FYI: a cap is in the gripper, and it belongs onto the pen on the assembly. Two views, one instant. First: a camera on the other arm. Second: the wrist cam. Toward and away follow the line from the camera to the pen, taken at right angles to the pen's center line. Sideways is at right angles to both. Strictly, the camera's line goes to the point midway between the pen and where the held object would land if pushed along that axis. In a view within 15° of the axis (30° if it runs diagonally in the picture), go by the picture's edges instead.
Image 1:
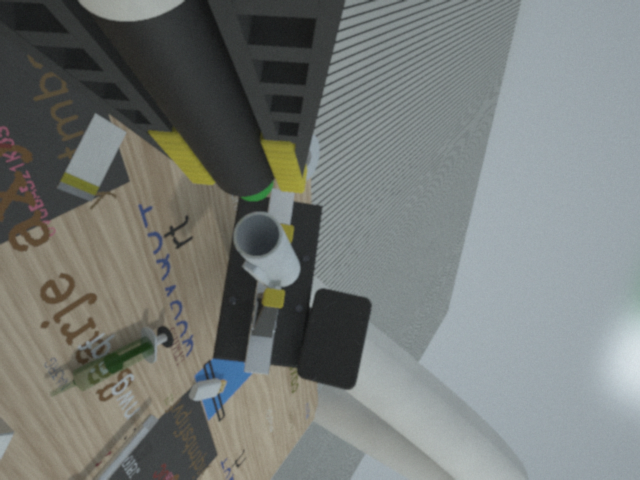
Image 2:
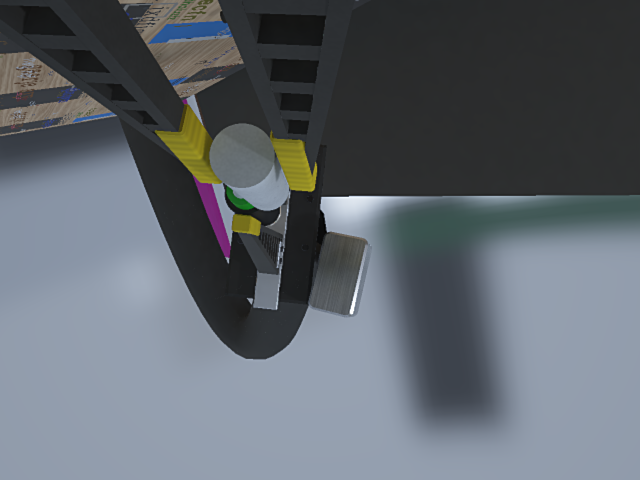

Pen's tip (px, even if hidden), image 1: (259, 192)
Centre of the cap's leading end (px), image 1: (257, 235)
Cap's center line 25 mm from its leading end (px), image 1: (271, 254)
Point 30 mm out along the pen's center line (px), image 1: (275, 222)
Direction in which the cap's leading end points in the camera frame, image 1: [-0.06, -0.27, -0.96]
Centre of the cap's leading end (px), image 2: (267, 188)
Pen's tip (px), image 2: (237, 187)
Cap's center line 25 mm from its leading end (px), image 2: (257, 175)
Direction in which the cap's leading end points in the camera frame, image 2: [0.00, 0.04, 1.00]
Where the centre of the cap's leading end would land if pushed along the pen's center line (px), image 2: (269, 191)
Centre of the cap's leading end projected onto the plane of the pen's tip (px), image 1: (253, 229)
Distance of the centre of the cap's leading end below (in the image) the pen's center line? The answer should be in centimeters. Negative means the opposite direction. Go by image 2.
0.16
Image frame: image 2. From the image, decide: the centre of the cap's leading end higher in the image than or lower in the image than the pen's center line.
Lower
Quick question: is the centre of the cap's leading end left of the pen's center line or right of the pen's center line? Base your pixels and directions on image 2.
Right
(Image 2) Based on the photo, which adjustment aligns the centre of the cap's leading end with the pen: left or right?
Left
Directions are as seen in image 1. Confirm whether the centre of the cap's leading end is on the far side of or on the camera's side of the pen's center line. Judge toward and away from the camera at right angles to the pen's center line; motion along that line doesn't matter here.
Camera's side
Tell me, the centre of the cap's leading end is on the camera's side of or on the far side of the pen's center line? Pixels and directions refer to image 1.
Camera's side
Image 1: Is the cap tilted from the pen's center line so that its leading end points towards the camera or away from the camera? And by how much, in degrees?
0 deg
